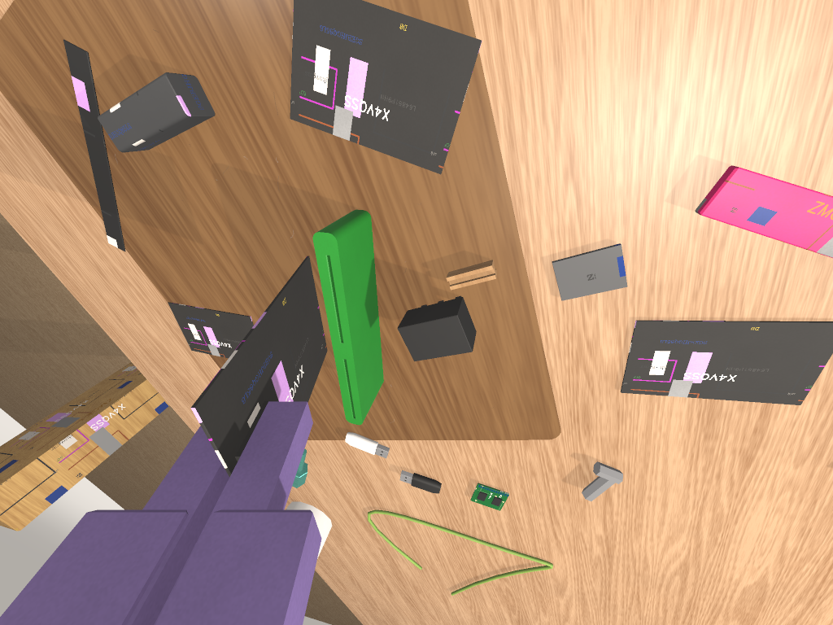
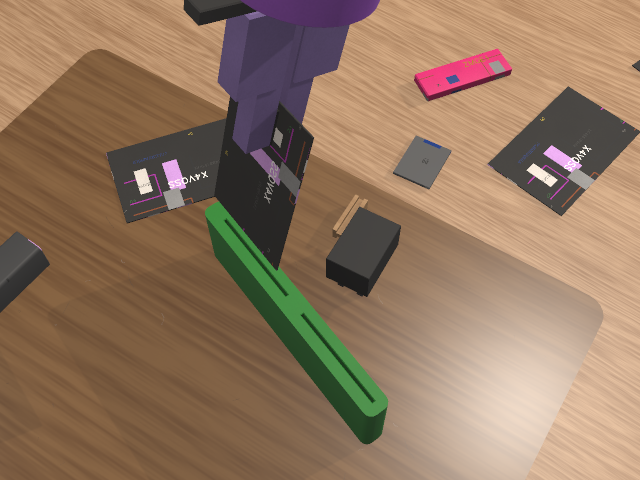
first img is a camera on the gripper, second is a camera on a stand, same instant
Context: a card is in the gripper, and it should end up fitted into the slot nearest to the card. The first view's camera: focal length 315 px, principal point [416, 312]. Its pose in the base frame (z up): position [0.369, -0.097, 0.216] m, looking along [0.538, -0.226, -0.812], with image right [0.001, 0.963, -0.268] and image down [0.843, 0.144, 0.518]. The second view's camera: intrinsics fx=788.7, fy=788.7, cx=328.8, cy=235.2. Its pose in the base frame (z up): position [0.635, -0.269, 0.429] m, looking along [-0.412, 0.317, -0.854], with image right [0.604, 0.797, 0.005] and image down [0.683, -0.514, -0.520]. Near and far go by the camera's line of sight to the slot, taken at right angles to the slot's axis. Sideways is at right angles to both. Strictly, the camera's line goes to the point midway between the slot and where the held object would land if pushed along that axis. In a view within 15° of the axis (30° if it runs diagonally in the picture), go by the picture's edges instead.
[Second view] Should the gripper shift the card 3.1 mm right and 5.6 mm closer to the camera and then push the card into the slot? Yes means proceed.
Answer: No. Tilt the card's tail end 13.8° left and 7.3° closer to the camera, pivoting on its leading end. Then make that move, and slide it straight in.

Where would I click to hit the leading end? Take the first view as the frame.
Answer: [318, 307]

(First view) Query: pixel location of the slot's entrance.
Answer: [335, 303]

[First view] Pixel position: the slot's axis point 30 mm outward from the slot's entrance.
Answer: [304, 335]

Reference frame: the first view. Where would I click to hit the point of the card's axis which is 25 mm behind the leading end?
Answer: [302, 338]

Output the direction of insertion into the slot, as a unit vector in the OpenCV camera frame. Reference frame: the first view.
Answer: [0.27, -0.52, 0.81]

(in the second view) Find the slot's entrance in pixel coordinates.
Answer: [255, 256]

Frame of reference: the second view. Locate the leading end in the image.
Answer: [244, 231]

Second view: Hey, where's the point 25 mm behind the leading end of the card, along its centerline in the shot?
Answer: [252, 197]

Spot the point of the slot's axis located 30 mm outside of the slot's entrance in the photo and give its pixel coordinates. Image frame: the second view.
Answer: [250, 224]

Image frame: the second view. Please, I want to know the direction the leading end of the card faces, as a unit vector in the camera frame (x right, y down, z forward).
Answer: [-0.22, 0.64, 0.74]

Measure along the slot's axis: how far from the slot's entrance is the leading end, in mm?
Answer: 15.3 mm

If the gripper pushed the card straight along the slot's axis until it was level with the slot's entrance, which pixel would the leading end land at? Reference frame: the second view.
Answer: [247, 247]

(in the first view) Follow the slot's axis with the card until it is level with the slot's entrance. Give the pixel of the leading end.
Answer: [333, 292]

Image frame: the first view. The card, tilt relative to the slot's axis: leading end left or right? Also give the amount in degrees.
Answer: 10.9° left

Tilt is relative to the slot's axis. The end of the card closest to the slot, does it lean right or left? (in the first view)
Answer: It leans left.
